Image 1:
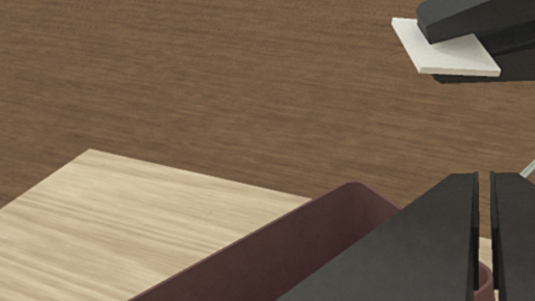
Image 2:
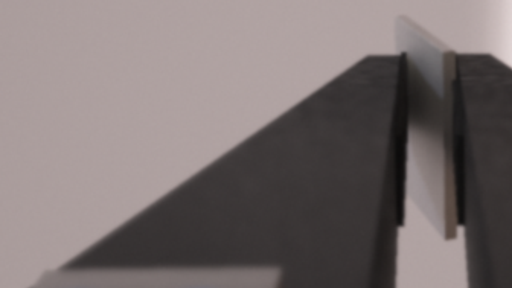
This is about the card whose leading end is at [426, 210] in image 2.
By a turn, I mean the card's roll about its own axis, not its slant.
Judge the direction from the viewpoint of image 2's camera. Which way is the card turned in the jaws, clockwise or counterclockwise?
Counterclockwise

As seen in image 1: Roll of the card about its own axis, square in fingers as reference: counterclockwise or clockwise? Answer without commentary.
Clockwise

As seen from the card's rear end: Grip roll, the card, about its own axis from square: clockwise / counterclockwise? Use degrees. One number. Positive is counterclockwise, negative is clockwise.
19
